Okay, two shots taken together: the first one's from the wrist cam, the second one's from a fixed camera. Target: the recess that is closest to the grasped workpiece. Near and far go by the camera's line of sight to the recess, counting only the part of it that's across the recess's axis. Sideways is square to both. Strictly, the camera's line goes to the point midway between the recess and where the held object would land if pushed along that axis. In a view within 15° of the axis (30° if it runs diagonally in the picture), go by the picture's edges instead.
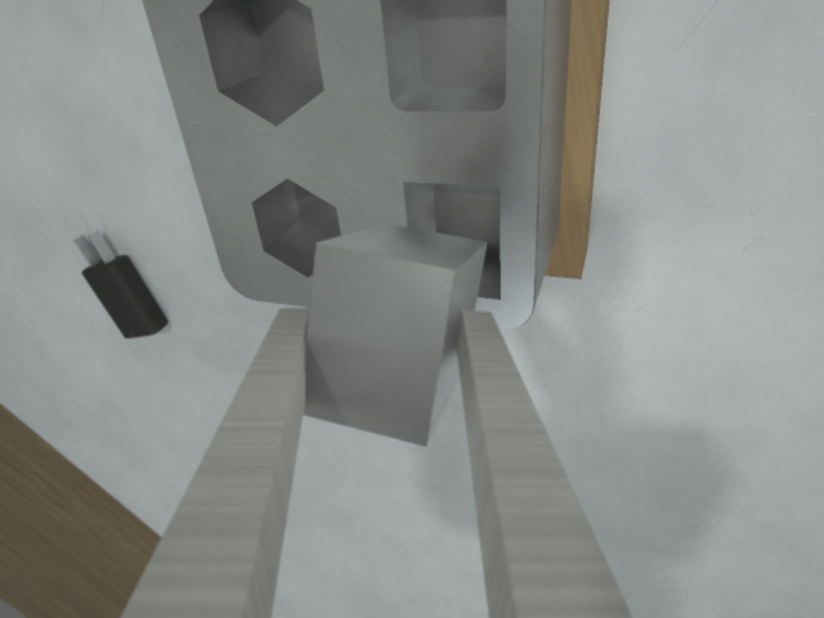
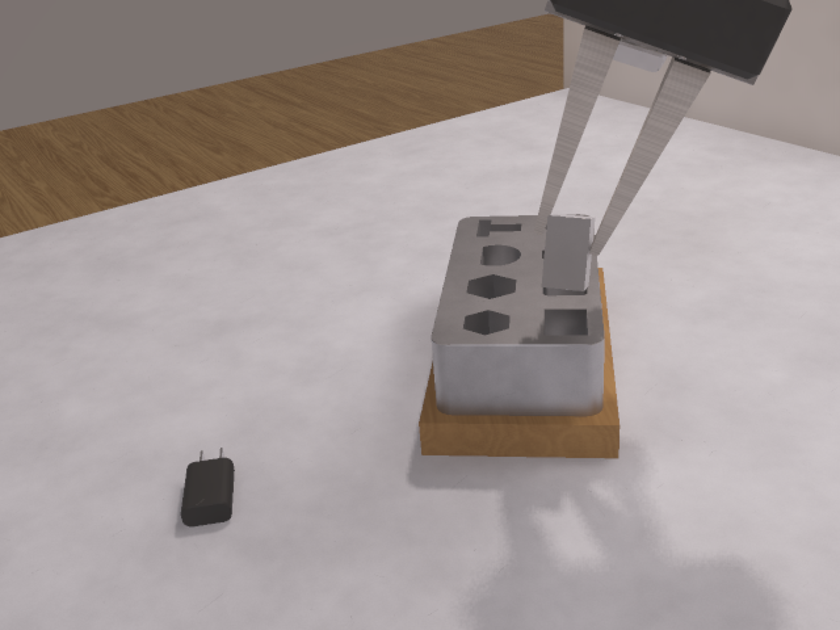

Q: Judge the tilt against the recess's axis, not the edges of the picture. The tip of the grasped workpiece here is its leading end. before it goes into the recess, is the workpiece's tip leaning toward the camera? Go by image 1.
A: no
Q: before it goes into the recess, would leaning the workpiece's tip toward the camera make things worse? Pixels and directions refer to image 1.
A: no
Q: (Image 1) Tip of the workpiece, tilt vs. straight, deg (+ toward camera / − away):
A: -20°
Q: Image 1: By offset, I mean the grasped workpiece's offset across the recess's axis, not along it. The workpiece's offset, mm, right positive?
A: 1 mm
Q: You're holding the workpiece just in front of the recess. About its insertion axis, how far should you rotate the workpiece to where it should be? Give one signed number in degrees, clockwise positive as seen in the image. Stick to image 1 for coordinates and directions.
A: -8°
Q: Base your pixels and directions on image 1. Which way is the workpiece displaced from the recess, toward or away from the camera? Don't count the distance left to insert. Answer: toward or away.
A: away
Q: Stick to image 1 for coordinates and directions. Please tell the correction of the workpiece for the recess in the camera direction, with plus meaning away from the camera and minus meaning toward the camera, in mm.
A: -2 mm
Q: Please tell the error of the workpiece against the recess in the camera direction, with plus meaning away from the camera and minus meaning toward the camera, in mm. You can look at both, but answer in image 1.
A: +2 mm
